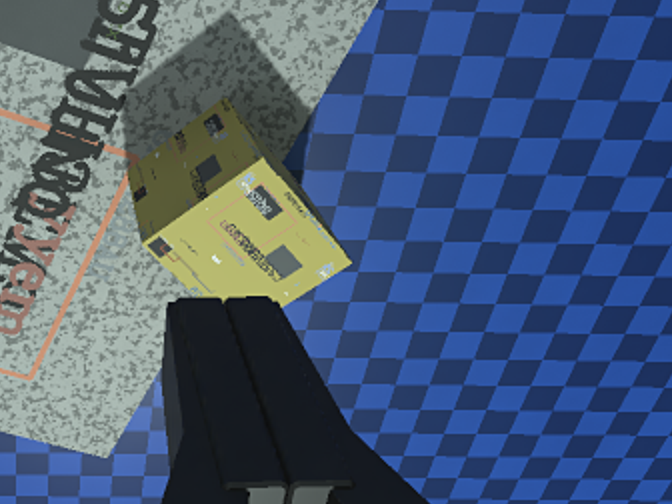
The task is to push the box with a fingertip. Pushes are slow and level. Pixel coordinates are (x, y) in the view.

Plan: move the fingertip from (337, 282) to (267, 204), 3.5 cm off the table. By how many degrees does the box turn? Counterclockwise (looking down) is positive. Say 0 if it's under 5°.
30
